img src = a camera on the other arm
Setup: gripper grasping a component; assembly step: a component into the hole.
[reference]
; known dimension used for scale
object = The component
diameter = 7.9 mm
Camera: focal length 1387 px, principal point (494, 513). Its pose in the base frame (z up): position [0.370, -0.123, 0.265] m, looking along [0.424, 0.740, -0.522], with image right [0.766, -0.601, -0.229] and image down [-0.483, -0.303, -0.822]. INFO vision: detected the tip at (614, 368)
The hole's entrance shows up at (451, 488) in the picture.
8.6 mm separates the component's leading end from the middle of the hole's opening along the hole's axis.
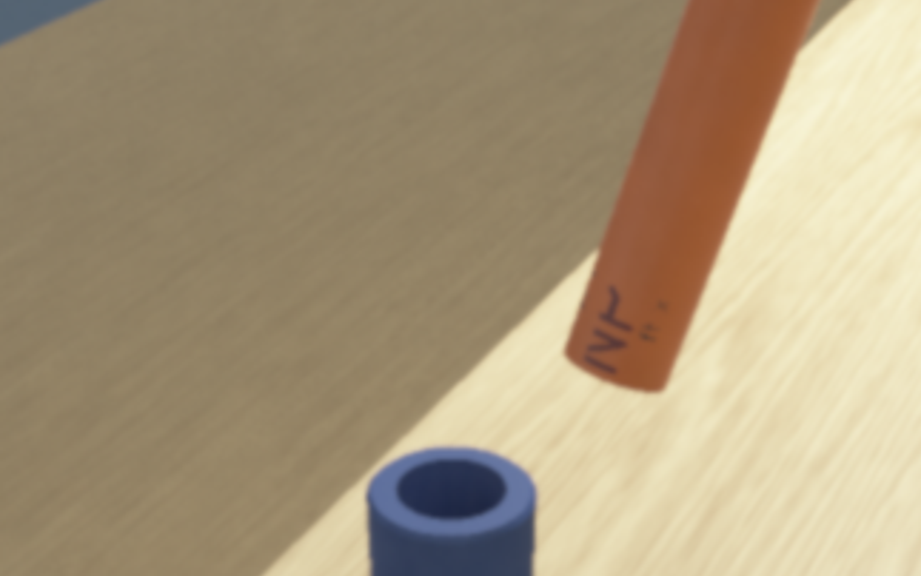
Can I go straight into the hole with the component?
No. Tilt the component's rear end 16.8 degrees left and 10.2 degrees to the near side, pivoting on its tip. Shift the component 11.6 mm left and 3.1 mm to the near side. Then push it straight in.
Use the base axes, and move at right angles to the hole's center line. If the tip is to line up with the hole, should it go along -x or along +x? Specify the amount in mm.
-x, 10.6 mm
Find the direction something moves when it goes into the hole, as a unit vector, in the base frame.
[-0.16, 0.18, -0.97]
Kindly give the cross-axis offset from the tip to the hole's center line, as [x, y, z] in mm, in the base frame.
[-10.6, 4.9, 2.7]
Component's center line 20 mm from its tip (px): (718, 94)
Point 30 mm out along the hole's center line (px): (447, 80)
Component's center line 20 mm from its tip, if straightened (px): (633, 90)
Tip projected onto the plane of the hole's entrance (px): (607, 469)
